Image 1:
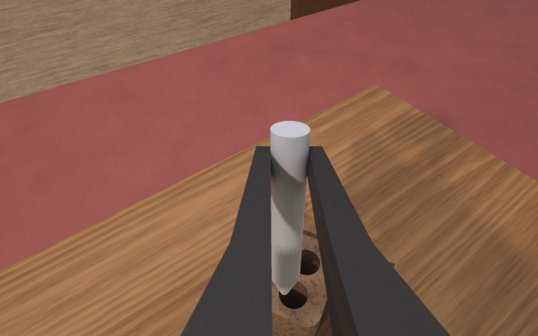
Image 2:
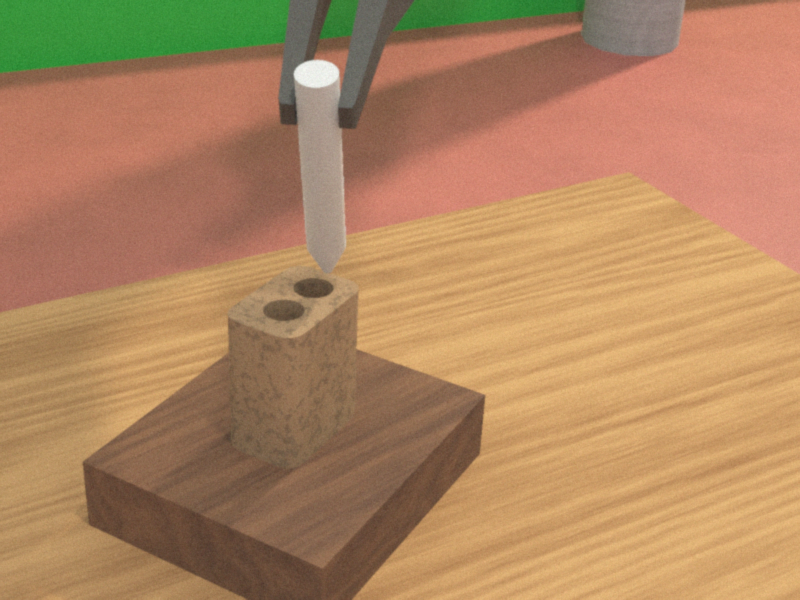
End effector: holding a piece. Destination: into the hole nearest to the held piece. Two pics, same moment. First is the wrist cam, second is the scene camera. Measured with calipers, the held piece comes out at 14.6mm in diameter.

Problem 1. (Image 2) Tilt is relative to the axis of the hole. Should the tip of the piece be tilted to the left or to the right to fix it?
The tip should be tilted to the left.
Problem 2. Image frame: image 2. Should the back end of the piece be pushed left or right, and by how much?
Right, 3.1°
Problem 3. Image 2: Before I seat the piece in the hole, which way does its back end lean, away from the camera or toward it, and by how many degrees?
Toward the camera, by 16.5 degrees.
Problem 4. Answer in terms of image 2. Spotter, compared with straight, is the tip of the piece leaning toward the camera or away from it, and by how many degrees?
Away from the camera, 16.5°
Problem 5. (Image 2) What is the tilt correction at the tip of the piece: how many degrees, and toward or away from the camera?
16.5° toward the camera
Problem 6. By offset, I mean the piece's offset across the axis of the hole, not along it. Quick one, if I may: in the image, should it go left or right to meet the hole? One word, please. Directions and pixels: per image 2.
left
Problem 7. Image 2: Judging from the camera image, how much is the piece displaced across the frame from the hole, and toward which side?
5.2 mm toward the right
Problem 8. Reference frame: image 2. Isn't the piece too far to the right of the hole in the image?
Yes
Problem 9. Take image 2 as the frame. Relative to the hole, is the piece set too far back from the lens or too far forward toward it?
Too far back from the lens, 1.0 mm.
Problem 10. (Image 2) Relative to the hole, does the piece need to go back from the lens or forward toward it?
Forward toward the lens, 1.0 mm.
